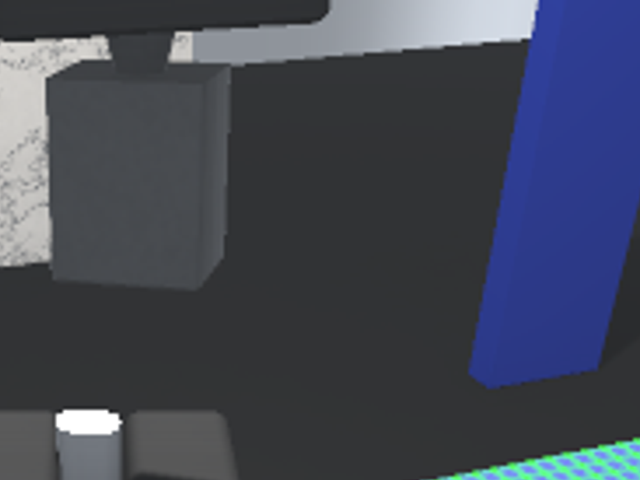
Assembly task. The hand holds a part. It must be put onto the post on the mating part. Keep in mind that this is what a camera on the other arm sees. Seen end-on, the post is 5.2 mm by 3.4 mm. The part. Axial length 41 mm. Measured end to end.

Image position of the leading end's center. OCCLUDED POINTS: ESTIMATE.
(139, 269)

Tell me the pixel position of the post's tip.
(87, 421)

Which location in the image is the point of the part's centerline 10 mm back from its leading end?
(139, 128)

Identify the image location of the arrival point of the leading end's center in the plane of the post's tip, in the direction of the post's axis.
(140, 412)

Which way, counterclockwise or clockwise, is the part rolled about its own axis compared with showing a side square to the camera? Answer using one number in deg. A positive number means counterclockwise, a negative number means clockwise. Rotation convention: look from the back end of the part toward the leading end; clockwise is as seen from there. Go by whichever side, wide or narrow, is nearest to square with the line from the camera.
-15

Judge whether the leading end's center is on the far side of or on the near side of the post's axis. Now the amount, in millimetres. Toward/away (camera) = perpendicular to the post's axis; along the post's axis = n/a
Far side, 1.1 mm

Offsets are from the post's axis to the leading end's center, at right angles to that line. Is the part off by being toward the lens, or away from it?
Away from the lens, 1.1 mm.

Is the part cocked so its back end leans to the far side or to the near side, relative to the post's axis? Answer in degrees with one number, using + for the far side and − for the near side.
10

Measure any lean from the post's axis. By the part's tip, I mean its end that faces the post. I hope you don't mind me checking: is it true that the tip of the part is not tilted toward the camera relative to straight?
No

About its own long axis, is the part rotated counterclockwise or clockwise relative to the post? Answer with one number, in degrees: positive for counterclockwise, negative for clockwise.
-4

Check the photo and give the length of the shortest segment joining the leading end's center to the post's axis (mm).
4.4 mm
